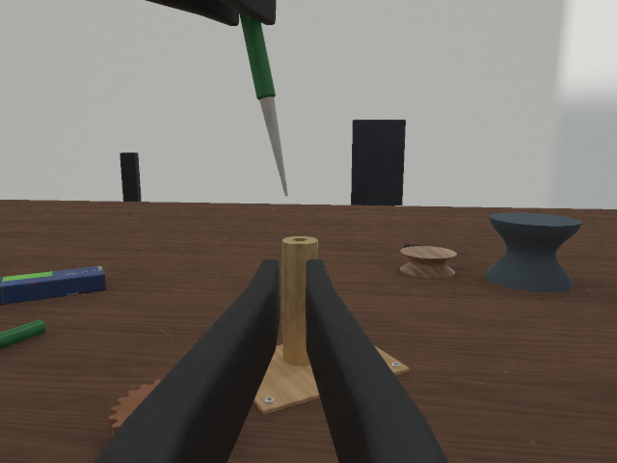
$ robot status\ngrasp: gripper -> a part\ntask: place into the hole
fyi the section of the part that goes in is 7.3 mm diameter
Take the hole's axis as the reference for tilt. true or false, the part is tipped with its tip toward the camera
true
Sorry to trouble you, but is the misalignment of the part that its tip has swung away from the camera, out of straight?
No
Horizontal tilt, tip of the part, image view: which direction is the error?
Right
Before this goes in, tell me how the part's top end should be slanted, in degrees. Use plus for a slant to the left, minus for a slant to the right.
-11°
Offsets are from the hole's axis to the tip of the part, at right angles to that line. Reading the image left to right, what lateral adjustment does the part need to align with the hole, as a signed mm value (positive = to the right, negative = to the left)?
+6.7 mm
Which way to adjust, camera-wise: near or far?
Far.
